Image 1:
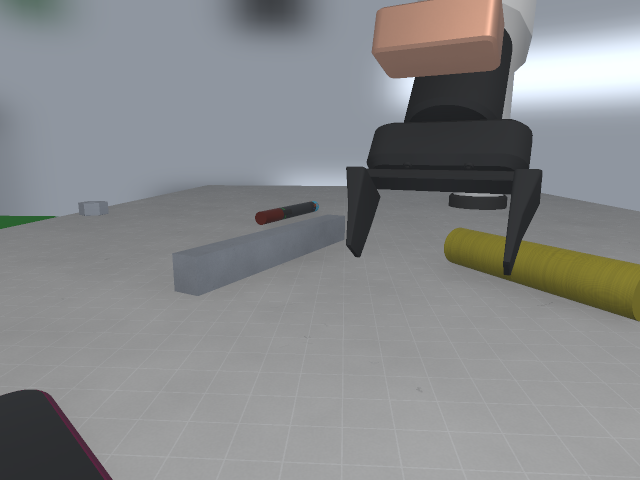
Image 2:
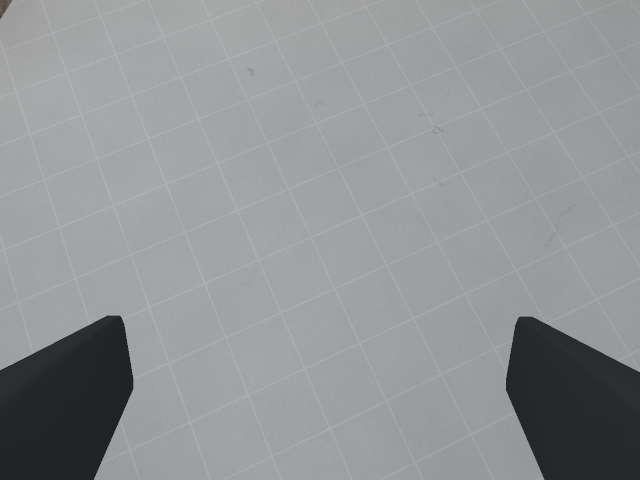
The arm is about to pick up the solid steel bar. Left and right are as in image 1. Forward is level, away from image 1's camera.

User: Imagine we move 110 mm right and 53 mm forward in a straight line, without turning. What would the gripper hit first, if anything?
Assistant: The rod
